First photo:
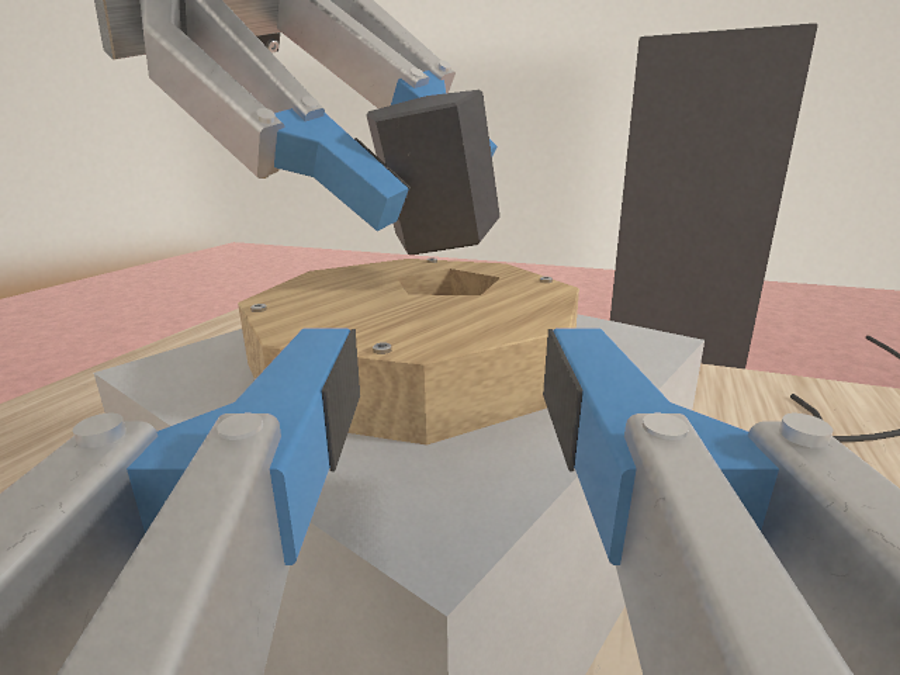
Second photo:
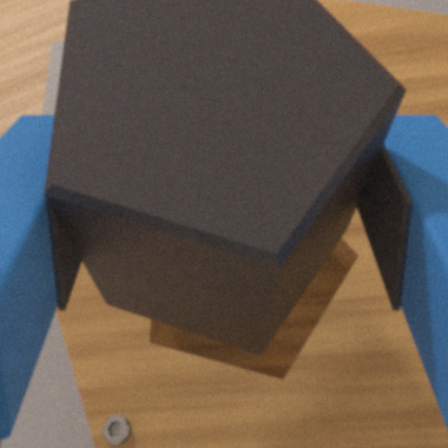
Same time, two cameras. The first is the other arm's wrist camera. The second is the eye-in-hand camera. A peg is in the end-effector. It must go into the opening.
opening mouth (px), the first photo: (447, 282)
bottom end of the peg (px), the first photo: (446, 233)
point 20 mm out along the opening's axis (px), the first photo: (446, 223)
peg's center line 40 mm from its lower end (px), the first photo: (421, 105)
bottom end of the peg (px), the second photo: (218, 230)
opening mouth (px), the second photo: (241, 266)
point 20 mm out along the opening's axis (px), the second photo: (211, 222)
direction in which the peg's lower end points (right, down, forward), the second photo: [0.00, 0.48, 0.88]
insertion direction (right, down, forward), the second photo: [0.23, 0.49, 0.84]
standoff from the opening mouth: 0.0165 m
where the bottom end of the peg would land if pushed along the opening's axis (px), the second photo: (241, 266)
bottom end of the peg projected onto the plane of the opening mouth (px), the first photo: (447, 282)
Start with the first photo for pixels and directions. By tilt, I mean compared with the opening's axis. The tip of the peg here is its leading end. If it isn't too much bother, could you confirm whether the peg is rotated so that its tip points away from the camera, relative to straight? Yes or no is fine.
Yes
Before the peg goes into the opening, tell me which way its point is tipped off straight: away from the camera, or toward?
Away
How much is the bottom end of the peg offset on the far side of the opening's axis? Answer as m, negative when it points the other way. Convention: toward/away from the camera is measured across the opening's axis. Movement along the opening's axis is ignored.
-0.0001
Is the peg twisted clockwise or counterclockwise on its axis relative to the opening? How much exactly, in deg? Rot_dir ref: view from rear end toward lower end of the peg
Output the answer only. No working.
clockwise, 1°
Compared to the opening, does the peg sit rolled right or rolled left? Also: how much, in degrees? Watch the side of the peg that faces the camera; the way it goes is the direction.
left, 1°
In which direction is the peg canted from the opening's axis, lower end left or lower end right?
right
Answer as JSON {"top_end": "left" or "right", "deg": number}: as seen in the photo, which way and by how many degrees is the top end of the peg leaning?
{"top_end": "left", "deg": 10}
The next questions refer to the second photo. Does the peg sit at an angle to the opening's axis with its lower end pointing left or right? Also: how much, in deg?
left, 14°
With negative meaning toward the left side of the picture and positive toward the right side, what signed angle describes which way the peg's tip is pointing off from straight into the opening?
-14°
